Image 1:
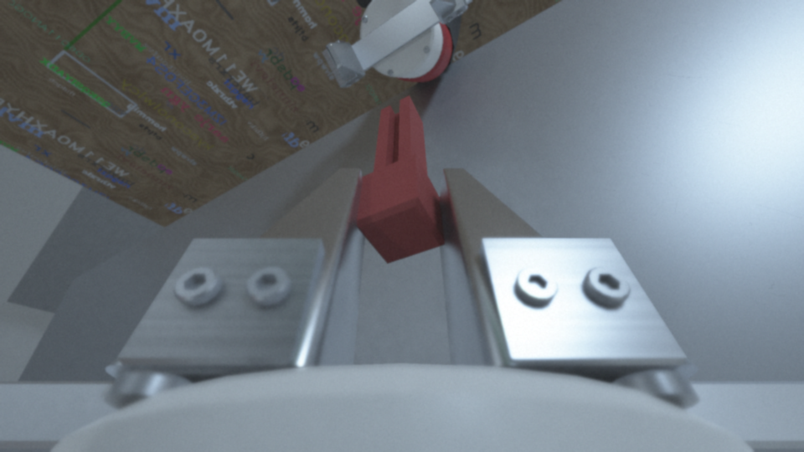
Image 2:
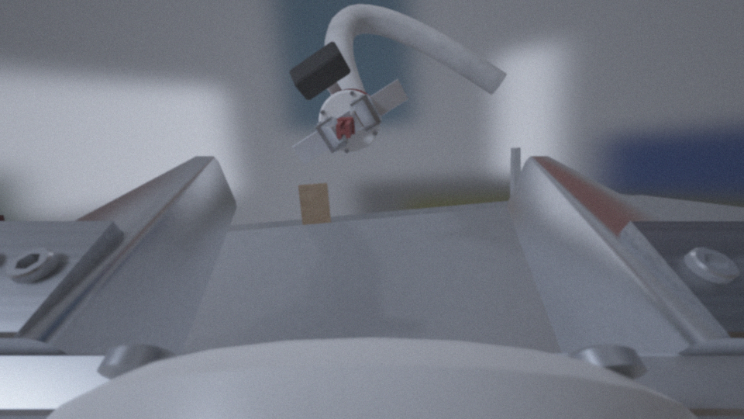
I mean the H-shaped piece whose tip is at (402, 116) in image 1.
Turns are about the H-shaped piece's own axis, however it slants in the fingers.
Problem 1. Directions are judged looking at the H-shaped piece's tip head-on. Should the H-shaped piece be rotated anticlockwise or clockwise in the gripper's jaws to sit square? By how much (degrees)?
27 degrees anticlockwise
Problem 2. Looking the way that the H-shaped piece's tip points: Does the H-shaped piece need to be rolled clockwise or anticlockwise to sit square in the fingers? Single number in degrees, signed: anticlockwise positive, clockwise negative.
-27
